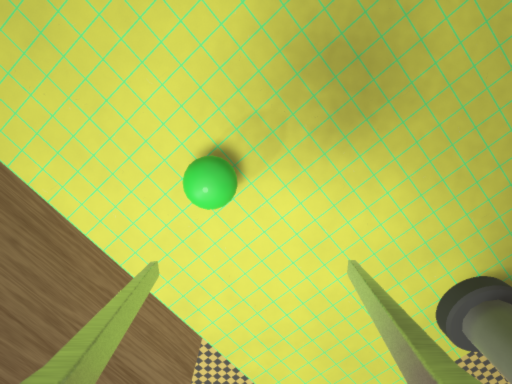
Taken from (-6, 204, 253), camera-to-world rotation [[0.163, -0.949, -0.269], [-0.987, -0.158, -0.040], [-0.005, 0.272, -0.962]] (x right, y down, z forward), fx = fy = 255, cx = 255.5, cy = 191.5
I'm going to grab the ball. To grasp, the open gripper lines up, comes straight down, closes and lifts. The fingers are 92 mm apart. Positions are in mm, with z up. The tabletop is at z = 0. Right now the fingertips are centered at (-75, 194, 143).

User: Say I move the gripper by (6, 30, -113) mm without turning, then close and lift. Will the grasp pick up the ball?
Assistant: Yes.
